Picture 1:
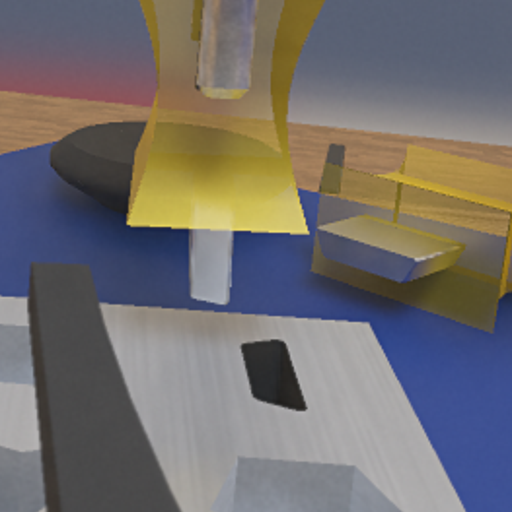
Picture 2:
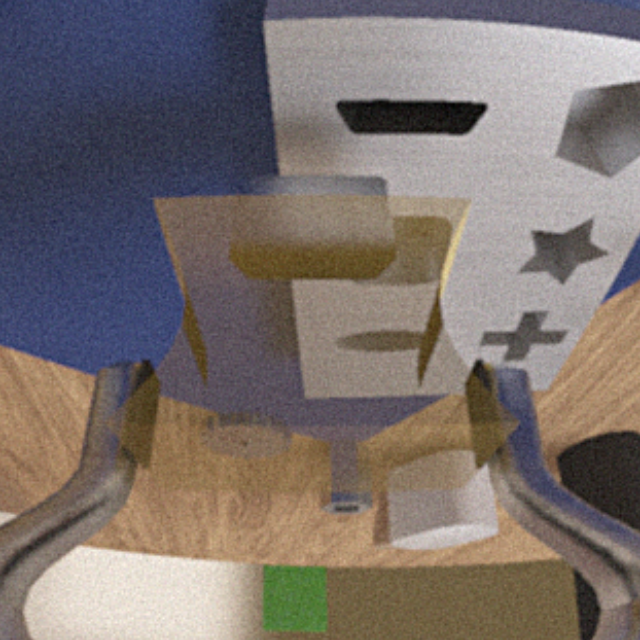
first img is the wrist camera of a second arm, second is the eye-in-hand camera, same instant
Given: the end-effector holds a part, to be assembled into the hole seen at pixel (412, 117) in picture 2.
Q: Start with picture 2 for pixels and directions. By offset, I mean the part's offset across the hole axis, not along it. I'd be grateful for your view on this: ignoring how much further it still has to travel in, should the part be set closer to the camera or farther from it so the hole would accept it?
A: closer
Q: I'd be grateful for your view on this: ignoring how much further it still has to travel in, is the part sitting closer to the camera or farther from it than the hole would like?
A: farther
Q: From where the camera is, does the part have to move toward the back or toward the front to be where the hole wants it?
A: front
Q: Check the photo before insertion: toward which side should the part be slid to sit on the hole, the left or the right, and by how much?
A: The right, 21 mm
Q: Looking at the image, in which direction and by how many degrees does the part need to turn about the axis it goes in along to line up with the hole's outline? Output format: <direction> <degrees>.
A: counterclockwise 2
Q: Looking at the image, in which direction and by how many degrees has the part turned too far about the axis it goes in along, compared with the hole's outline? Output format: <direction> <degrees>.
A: clockwise 2
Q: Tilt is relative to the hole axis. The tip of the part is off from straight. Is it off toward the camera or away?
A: toward
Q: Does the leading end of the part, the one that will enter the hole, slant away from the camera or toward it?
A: toward
